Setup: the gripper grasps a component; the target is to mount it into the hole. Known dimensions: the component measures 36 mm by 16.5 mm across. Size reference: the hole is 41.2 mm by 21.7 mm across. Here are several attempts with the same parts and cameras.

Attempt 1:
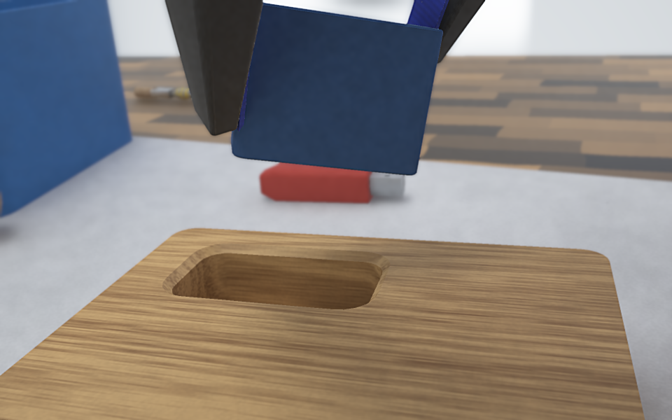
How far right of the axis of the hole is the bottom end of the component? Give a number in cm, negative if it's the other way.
1.1
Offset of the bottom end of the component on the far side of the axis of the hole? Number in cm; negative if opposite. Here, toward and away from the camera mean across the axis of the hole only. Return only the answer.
0.4
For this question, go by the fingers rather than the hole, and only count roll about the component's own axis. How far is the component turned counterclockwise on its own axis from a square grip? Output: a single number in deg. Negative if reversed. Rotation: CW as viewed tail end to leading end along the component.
-23

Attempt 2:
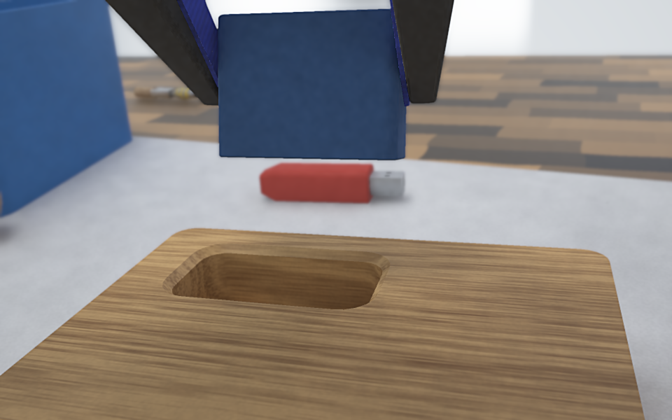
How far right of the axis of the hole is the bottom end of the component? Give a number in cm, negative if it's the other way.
0.9
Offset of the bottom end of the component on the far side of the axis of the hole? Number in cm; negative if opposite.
0.6
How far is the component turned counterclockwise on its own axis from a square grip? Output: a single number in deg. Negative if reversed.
0

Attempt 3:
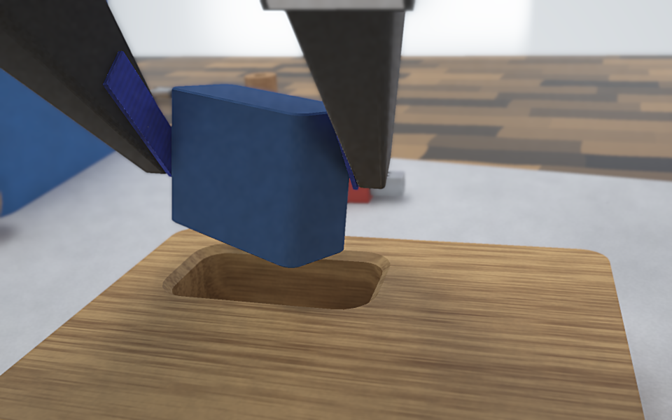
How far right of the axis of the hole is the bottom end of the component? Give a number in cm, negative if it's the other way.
-0.4
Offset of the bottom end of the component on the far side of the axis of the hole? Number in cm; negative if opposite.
0.1
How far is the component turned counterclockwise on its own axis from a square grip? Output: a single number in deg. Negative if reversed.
-25
